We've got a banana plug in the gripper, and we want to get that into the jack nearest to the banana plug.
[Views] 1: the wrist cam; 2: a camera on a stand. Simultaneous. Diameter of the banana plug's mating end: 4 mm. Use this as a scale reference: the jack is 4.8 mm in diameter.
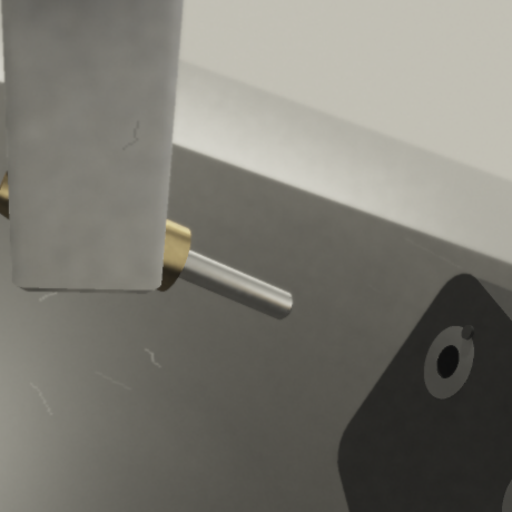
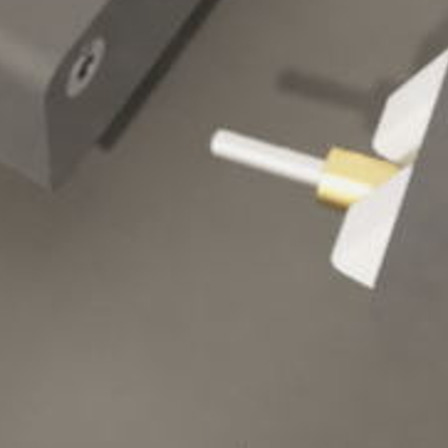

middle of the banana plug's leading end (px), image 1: [286, 307]
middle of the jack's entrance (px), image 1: [447, 361]
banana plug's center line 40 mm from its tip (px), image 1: [22, 195]
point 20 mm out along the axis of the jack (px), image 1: [311, 307]
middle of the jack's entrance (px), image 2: [85, 67]
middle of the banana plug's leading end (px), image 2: [214, 140]
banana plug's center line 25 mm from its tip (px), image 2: [372, 189]
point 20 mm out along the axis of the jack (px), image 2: [195, 128]
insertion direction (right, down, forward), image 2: [-0.85, -0.45, 0.28]
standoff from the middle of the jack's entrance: 23 mm
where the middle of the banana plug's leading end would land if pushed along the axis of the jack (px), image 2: [87, 69]
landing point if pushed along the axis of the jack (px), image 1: [444, 370]

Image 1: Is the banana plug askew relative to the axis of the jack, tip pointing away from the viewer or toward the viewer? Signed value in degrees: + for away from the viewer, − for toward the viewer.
12

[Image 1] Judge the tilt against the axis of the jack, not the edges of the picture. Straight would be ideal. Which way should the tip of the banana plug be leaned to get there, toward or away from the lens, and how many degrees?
Toward the lens, 12°

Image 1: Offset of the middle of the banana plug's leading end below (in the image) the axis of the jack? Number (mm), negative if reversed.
1

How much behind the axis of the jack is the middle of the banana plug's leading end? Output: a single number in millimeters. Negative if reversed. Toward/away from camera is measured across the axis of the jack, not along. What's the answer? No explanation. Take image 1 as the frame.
0

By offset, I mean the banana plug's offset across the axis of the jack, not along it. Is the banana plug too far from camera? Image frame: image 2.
Yes
